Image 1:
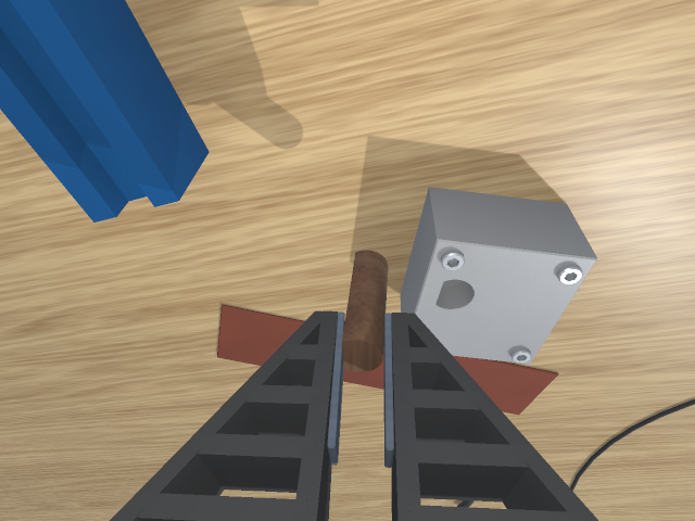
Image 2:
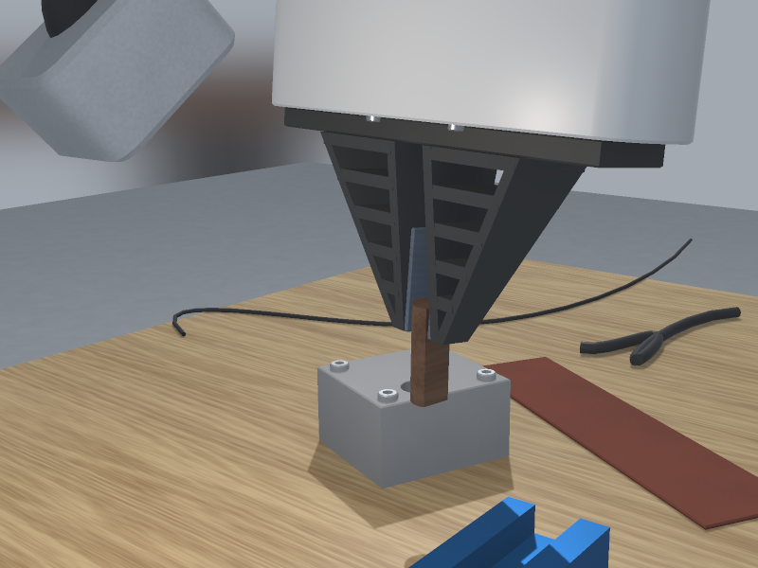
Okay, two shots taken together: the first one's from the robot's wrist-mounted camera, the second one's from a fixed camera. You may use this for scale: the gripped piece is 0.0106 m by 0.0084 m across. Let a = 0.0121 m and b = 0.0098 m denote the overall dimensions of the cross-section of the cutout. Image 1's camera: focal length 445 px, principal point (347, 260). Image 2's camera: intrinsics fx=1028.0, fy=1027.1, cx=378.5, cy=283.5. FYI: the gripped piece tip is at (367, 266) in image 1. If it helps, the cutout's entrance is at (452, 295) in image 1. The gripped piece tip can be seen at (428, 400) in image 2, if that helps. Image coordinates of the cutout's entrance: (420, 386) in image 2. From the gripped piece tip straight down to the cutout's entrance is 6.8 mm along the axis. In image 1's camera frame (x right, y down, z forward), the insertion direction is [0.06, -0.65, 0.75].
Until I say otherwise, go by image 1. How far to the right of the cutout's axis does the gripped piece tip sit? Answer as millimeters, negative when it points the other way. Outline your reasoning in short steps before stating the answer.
Tip at (367, 266), cutout at (452, 295)
Gap along the axis ≈ 6.8 mm
Pushed straight in, it lands at (368, 249)
Its miss has a component of 80.5 px to the left
Scale that way ≈ 3.63 px/mm
Offset = 80.5 / 3.63 = 22.2 mm
Answer: -22.2

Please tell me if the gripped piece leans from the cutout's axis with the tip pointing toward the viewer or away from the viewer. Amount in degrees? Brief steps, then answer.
Tip at (367, 266)
20 mm back along its center line: (360, 325)
If it were straight, that would be at (365, 325)
The difference has a component of 1.1 px toward the viewer
At about 3.02 px/mm, that's 1.1 / 3.02 = 0.4 mm
Its tail end leans asin(0.4 / 20) = 1° that way, so its tip points away from the viewer
Answer: away, 1°

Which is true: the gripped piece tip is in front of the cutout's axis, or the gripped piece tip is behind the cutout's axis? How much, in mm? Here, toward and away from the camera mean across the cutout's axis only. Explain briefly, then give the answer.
Image 1: tip at (367, 266), cutout at (452, 295)
Image 2: tip at (428, 400), cutout at (420, 386)
Let g be the gap along the axis, d the offset away from image 1's camera, and s the offset to the right in image 1
s ≈ -22.2 mm
In image 1 it looks -10.5 mm out along the axis: 0.72 g + 0.69 d + 0.08 s = -10.5
In image 2 it looks 2.4 mm across the axis (right is positive): 0.69 d - 0.72 s = 2.4
Solving: g = 6.7 mm, d = -19.7 mm
Answer: in front, 19.7 mm

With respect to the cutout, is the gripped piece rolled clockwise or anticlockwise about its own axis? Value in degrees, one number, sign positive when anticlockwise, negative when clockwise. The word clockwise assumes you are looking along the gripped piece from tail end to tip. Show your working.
Across its tip, its midline runs from (351, 265) to (383, 267)
Matched to the cutout, that would run from (351, 263) to (383, 268)
So it's rolled about 8° anticlockwise
Answer: +8

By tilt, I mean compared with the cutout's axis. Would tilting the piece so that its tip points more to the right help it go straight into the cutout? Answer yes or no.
no

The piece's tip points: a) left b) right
b

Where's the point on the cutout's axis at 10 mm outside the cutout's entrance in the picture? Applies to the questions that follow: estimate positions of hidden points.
(457, 321)

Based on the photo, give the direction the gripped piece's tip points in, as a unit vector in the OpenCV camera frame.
[0.11, -0.64, 0.76]

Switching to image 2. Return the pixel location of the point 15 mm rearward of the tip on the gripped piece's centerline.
(430, 350)

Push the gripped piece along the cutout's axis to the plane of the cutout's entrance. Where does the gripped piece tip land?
(428, 422)

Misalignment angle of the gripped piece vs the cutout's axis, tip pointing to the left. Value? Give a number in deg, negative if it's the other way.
+1
